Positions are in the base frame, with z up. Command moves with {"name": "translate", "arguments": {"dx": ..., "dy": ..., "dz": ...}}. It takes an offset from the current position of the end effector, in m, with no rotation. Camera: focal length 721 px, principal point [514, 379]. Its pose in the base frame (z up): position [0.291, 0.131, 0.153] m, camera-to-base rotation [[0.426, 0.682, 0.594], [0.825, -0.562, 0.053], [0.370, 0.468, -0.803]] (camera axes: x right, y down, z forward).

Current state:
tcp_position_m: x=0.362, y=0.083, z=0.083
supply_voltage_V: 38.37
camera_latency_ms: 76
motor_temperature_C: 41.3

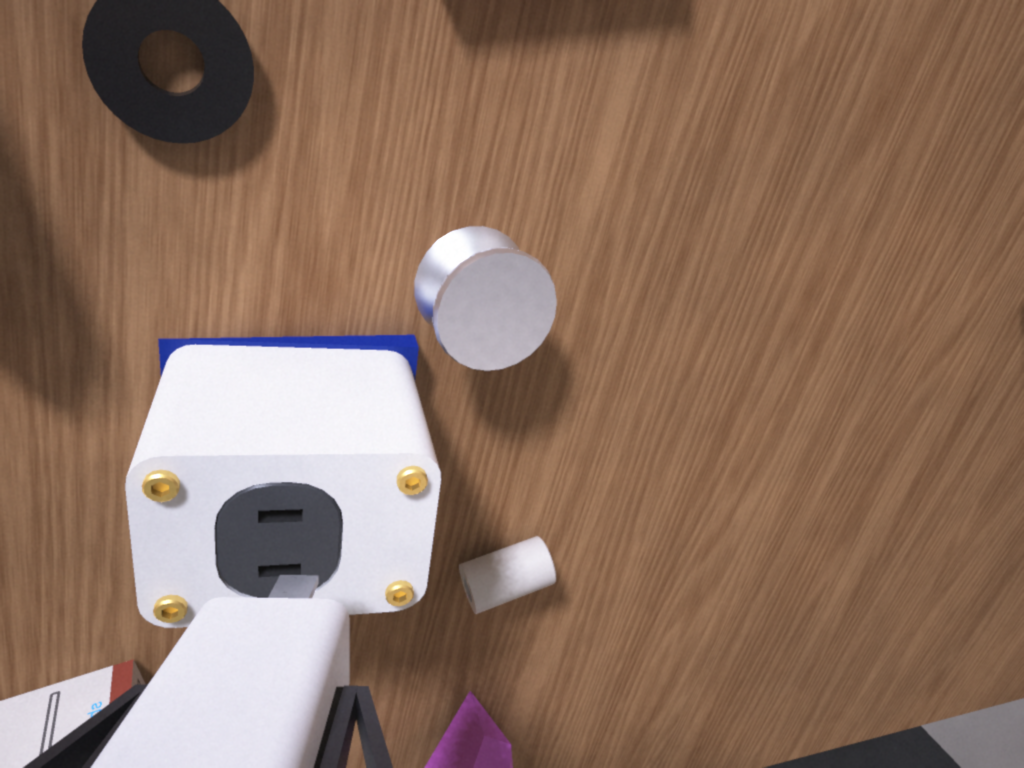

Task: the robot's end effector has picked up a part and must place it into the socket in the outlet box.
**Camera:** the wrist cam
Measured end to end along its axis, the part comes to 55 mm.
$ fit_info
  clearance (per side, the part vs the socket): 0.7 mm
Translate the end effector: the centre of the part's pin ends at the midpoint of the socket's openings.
{"name": "translate", "arguments": {"dx": -0.004, "dy": 0.001, "dz": -0.014}}

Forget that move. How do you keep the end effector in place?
{"name": "translate", "arguments": {"dx": 0.000, "dy": 0.000, "dz": 0.000}}
